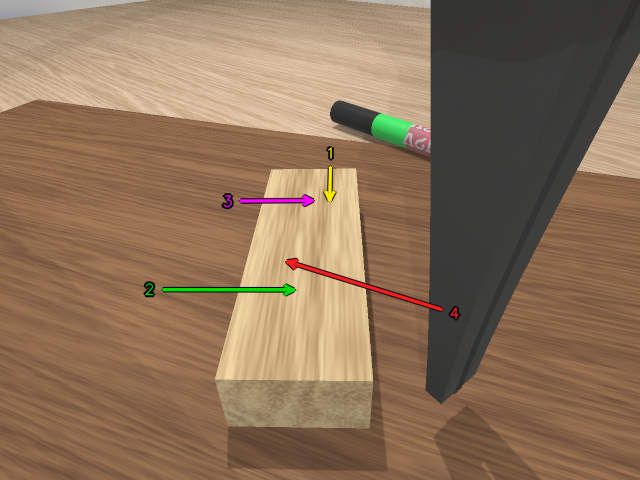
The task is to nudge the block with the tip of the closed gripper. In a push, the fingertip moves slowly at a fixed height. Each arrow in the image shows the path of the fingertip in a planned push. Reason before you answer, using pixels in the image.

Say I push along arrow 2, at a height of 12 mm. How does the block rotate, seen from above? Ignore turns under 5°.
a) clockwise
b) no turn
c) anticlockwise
Center of mass: (307, 265)
Path: (163, 289) to (293, 289)
Looking along the push, its line passes 14 mm right of the center of mass.
Pushing on the right turns it counterclockwise.
Answer: c
